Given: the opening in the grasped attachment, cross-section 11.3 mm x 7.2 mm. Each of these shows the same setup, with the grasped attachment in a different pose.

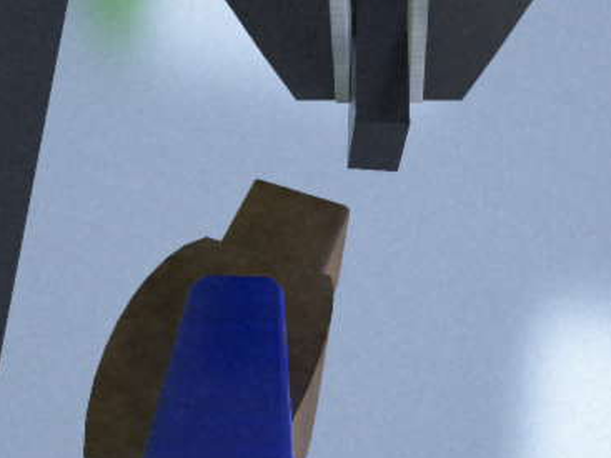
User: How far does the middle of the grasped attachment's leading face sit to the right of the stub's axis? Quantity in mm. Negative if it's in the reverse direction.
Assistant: -9.6

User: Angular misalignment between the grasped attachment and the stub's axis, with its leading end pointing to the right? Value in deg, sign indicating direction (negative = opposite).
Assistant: +17

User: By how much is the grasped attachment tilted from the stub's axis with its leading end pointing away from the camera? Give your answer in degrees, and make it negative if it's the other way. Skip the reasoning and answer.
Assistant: +12

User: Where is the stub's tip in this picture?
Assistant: (377, 147)

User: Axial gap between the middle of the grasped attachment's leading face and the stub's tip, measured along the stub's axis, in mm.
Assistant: 13.7 mm

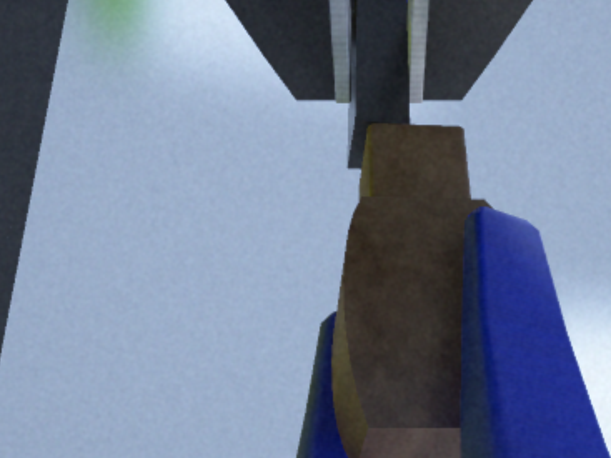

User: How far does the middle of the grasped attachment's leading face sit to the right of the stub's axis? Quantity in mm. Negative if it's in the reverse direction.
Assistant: +4.0

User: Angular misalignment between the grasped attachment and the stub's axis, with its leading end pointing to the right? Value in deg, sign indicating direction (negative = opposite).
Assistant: -2

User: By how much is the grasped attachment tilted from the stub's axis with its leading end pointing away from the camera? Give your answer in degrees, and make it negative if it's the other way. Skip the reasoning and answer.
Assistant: -1

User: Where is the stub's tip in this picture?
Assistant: (377, 147)

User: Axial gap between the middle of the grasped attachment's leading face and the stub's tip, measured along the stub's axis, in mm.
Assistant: 2.8 mm

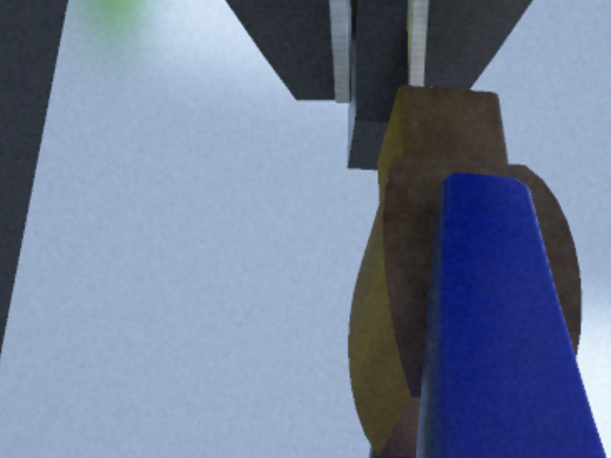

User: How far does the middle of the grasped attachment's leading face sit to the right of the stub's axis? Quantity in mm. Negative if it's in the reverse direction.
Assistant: +7.3

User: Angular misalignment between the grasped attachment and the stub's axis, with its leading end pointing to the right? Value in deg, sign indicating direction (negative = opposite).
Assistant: -2

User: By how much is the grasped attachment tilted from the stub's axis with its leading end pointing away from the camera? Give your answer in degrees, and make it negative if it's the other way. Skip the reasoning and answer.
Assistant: +2

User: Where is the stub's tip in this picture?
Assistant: (377, 147)

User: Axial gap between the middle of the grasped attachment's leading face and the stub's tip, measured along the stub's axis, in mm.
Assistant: 3.2 mm

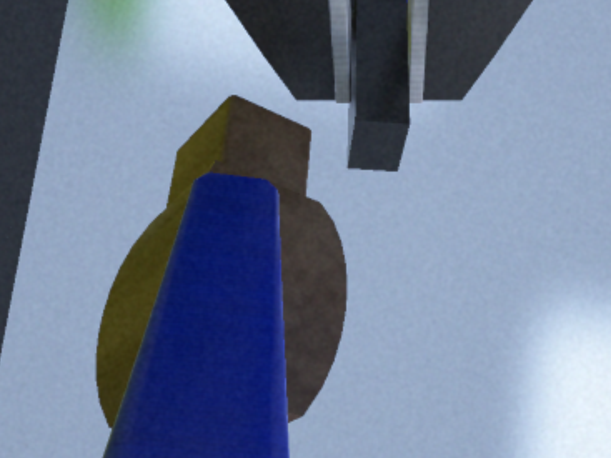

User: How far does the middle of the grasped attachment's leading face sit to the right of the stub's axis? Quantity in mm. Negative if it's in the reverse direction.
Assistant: -17.4

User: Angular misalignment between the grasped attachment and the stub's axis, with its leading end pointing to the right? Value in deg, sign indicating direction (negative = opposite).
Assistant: +2

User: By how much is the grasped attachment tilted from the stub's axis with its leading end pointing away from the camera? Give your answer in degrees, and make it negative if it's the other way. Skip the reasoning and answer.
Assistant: +1

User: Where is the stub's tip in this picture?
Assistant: (377, 147)

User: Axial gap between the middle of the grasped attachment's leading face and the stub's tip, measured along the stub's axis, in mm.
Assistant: 0.4 mm

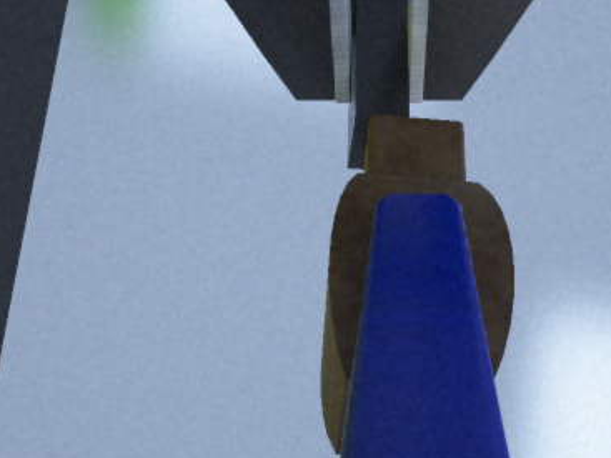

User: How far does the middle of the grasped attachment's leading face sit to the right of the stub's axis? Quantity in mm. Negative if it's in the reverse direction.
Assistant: +4.3

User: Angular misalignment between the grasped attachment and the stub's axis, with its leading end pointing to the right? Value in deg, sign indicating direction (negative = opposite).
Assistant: +2

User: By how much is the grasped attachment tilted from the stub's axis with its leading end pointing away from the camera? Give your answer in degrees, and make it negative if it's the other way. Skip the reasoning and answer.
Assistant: +8

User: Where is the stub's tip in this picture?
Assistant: (377, 147)

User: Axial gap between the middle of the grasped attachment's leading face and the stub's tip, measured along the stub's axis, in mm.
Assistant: 1.6 mm

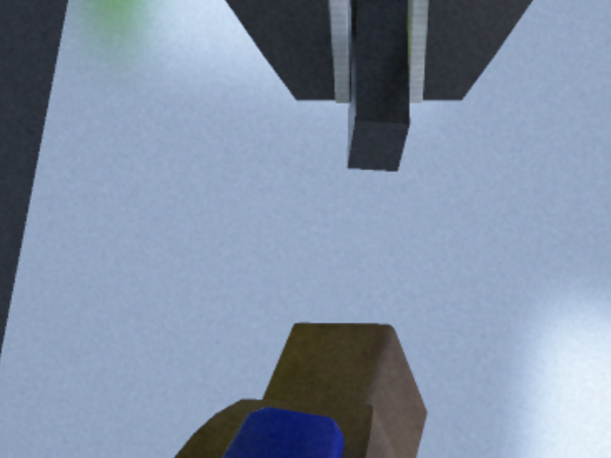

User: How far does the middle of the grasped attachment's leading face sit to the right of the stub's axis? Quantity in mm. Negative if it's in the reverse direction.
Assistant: -1.7

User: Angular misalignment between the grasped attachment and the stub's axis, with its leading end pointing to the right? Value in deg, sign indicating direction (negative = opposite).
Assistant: +15

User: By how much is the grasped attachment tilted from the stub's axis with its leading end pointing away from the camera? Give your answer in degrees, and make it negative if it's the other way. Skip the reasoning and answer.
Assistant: +16

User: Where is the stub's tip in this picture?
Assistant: (377, 147)

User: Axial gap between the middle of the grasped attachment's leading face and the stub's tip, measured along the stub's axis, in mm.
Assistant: 30.7 mm

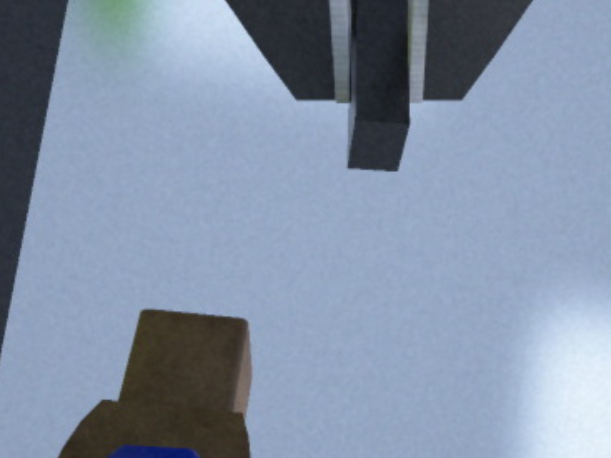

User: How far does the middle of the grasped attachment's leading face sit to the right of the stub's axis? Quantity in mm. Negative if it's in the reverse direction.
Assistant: -20.2

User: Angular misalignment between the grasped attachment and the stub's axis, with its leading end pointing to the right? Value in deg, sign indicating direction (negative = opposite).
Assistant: +4

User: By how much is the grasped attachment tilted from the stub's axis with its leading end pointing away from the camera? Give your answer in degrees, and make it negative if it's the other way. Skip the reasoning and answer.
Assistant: +4

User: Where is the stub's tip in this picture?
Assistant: (377, 147)

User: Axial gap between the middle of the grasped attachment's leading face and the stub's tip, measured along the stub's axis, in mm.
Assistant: 26.9 mm

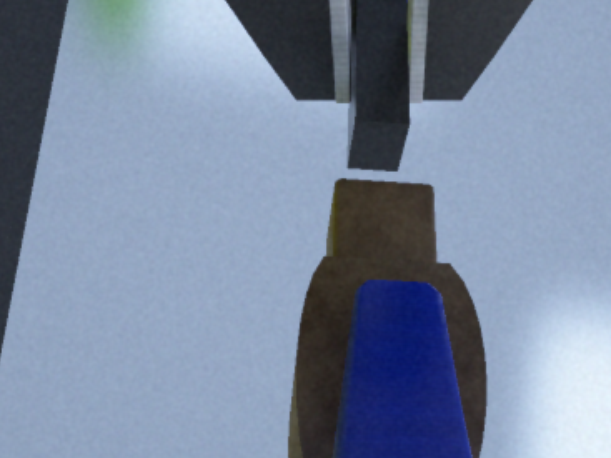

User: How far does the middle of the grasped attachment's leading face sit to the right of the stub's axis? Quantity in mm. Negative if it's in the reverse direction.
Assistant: 0.0

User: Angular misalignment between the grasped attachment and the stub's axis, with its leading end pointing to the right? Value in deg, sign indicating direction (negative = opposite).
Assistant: 0

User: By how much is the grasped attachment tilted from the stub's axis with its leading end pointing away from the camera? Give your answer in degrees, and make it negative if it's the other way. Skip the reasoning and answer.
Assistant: 0

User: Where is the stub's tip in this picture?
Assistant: (377, 147)

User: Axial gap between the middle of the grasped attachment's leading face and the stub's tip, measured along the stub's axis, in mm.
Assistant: 10.1 mm
